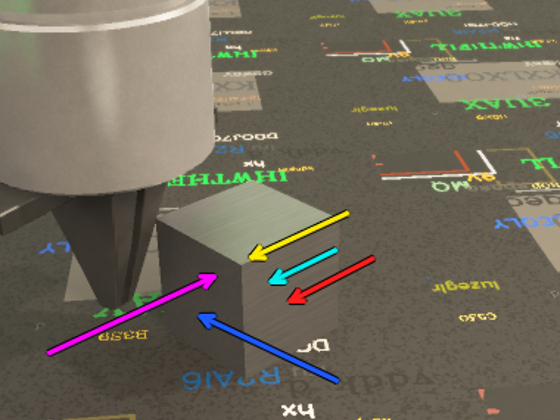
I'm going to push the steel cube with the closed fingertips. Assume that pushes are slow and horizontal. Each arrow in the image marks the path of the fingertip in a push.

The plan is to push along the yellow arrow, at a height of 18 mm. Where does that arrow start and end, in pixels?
From [347, 213] to [251, 257]

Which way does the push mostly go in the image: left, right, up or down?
left

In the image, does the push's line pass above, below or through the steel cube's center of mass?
Above it

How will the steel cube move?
It slides, and turns counterclockwise by about 15° (seen from above).
